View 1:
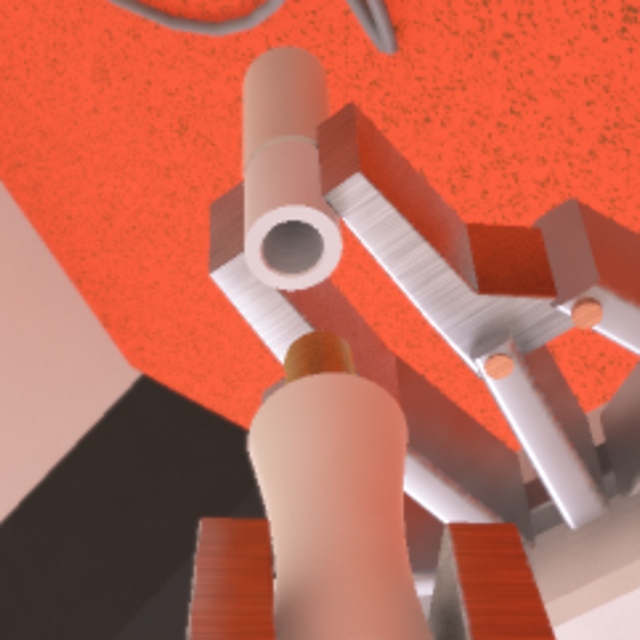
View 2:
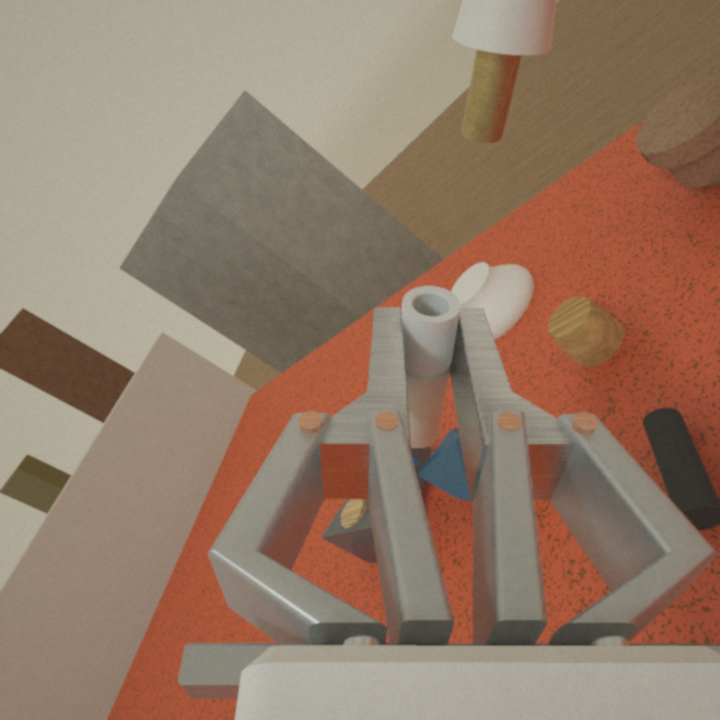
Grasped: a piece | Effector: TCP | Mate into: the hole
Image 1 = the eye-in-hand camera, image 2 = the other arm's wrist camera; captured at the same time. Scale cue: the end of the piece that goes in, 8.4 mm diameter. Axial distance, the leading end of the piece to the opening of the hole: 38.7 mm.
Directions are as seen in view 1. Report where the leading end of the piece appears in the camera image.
[318, 359]
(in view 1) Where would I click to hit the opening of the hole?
[292, 248]
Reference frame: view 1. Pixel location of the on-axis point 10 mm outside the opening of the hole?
[294, 288]
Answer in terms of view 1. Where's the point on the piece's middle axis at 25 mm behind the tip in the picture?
[332, 482]
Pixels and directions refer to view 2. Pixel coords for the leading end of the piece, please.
[481, 135]
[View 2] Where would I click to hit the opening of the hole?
[431, 303]
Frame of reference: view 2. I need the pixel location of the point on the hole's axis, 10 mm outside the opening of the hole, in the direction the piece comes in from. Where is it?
[435, 269]
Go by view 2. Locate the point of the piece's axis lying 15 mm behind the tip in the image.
[498, 54]
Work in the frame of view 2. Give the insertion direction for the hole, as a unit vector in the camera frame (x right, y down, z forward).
[-0.01, 0.72, 0.70]
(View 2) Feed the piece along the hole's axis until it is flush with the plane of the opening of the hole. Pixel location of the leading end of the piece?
[457, 288]
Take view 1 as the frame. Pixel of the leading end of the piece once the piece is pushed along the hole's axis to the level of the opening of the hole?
[308, 191]
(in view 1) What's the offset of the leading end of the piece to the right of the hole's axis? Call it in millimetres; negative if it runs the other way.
+2.6
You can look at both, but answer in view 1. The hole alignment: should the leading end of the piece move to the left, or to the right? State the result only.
Left
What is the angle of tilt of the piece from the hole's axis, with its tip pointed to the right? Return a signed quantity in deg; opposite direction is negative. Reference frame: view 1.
-2
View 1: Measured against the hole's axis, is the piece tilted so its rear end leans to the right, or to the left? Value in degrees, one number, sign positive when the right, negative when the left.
+2
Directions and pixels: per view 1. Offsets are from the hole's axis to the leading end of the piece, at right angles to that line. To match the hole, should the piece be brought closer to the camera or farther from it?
Farther
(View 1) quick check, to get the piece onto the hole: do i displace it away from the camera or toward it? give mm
away from the camera, 9.0 mm
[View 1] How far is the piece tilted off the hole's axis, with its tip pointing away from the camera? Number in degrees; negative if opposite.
+4
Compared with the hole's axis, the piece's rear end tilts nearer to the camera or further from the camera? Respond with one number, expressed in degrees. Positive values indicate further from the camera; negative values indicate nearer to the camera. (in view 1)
-4
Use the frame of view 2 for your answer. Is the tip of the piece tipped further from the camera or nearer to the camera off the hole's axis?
Nearer
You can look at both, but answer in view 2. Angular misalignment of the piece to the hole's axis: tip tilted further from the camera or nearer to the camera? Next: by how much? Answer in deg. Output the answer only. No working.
3 deg nearer
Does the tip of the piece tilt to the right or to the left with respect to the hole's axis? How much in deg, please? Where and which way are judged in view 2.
3 deg left
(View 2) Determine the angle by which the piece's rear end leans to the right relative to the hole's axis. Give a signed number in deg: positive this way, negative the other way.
+3
